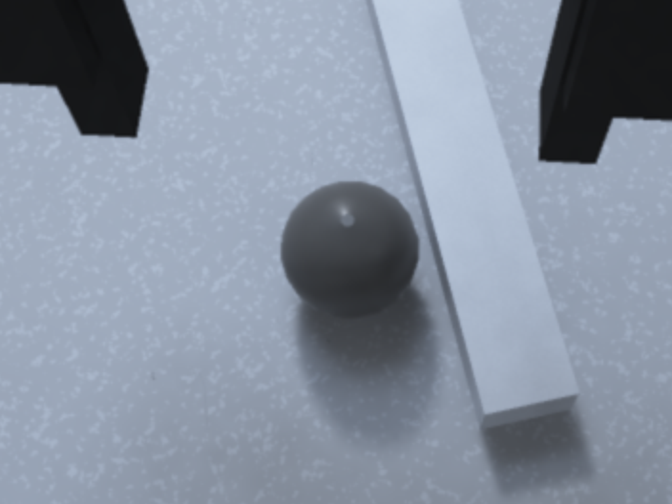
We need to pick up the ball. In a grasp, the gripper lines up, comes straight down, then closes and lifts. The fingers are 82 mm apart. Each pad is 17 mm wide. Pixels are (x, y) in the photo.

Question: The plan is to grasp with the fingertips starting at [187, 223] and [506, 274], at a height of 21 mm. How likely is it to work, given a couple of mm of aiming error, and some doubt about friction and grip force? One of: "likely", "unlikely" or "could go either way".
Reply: could go either way
